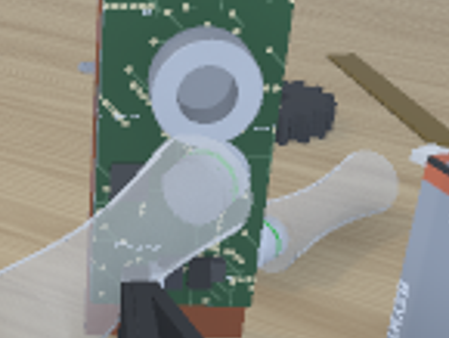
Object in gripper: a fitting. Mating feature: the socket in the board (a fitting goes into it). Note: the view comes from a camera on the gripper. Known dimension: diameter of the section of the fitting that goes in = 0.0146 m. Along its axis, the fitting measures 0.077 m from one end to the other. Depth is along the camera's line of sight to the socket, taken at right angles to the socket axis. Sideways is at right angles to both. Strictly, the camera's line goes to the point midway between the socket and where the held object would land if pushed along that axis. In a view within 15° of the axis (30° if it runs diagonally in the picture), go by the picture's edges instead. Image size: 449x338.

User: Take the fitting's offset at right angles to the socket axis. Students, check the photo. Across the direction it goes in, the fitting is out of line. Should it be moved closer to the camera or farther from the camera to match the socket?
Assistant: Closer

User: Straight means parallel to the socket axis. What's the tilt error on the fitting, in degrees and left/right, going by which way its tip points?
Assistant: 33° right

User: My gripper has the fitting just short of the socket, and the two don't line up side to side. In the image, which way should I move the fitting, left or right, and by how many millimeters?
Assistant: Right, 2.8 mm
